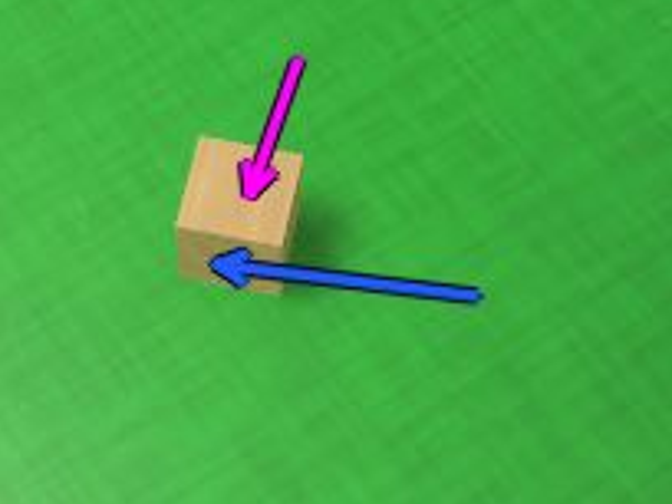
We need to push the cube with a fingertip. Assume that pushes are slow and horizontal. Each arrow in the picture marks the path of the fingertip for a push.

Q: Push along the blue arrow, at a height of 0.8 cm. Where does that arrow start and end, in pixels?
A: From (475, 296) to (217, 264)

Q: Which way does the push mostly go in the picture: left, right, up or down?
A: left

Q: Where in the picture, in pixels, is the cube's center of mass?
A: (240, 217)

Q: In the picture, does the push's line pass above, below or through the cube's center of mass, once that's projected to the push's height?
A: Below it

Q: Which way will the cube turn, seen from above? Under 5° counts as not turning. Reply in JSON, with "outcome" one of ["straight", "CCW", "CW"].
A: {"outcome": "CW"}
